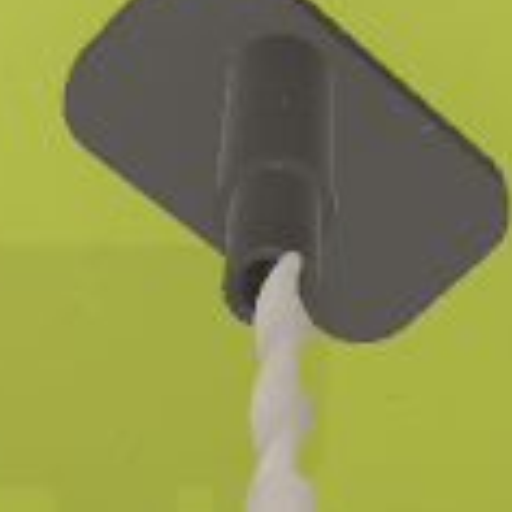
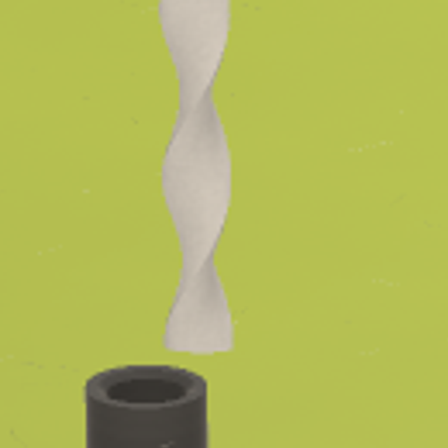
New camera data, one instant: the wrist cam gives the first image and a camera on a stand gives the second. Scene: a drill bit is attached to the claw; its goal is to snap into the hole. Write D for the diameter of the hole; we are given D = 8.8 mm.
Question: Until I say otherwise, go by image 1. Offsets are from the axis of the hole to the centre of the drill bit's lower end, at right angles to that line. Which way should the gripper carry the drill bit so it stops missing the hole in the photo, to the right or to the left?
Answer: It should carry it to the left.
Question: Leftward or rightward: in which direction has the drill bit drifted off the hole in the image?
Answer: Rightward
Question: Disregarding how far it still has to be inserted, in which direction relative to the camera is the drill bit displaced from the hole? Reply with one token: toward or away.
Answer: toward
